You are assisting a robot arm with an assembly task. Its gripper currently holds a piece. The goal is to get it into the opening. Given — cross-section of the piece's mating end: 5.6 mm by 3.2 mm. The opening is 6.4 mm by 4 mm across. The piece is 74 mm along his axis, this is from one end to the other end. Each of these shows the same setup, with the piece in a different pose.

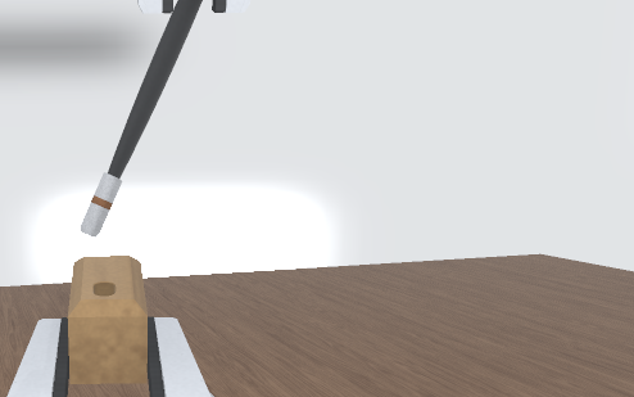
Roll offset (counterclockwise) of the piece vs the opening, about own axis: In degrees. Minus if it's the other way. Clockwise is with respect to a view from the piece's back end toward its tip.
-23

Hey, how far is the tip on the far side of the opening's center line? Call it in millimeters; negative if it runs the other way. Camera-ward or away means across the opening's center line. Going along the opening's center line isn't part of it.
+11.6
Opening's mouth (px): (104, 288)

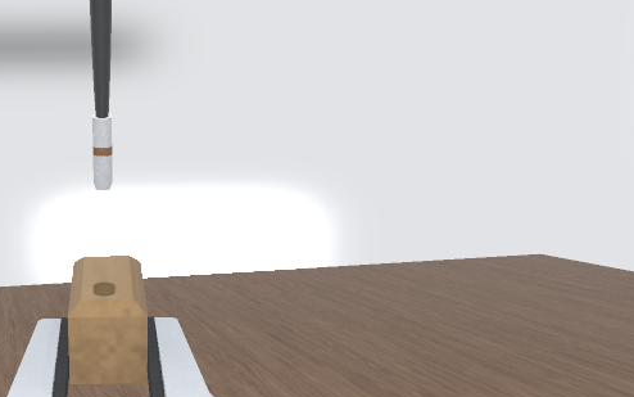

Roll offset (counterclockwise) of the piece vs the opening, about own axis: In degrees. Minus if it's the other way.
0

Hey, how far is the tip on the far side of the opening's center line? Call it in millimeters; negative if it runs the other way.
0.0
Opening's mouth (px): (104, 288)

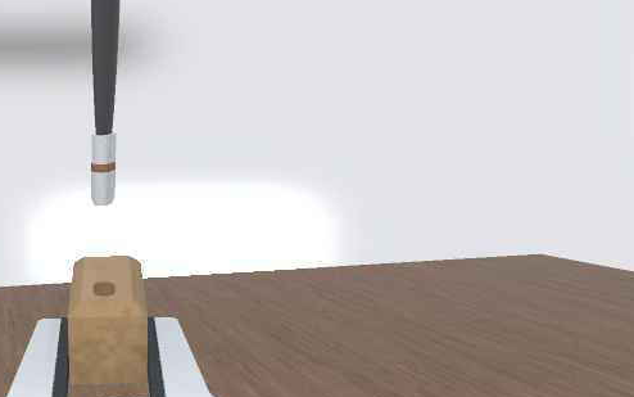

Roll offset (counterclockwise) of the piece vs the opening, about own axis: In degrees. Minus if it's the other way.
-25

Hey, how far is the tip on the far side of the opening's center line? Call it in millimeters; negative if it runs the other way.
+1.3
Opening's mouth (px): (104, 288)

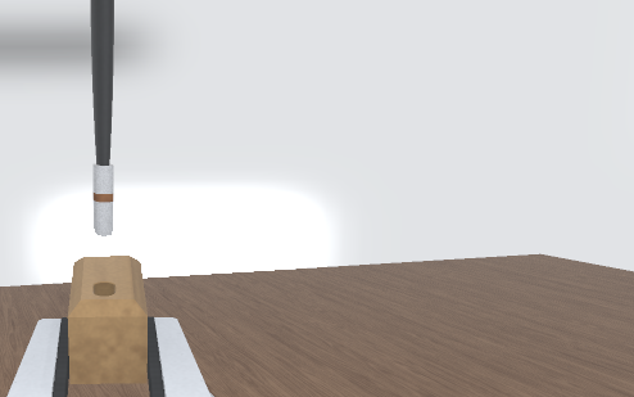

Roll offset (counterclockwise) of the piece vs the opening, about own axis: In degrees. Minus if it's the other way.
+11

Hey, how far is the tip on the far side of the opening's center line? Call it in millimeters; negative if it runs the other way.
+0.1
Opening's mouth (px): (104, 288)

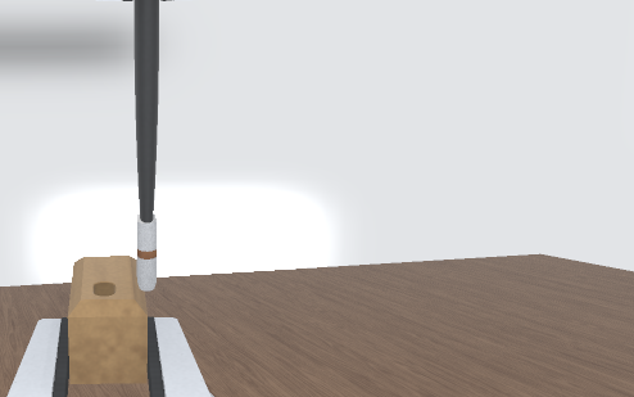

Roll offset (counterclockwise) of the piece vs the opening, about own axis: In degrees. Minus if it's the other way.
0

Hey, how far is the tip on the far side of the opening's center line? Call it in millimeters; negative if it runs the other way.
-6.6
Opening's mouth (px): (104, 288)

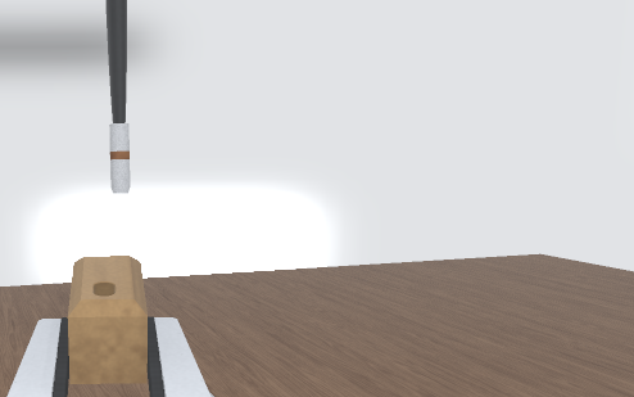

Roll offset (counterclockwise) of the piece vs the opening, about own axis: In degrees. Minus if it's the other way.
+7

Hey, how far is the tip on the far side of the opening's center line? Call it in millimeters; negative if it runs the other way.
+4.4
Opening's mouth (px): (104, 288)

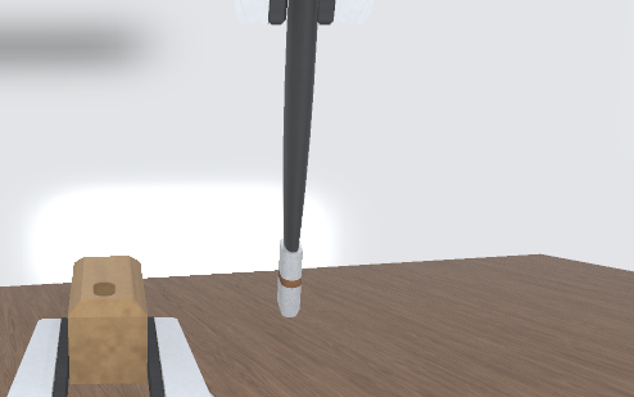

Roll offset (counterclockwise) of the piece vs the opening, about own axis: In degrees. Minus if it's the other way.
-4

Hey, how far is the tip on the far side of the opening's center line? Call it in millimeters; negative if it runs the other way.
-8.0
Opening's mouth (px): (104, 288)

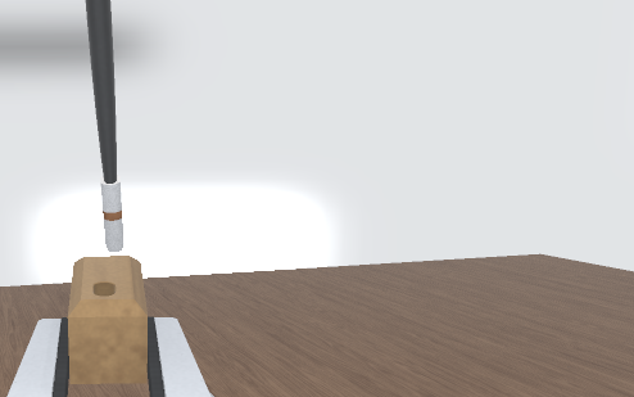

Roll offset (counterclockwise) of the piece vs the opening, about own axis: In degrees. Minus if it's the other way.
0

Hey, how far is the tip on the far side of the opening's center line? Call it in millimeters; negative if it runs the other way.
-4.6
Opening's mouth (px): (104, 288)
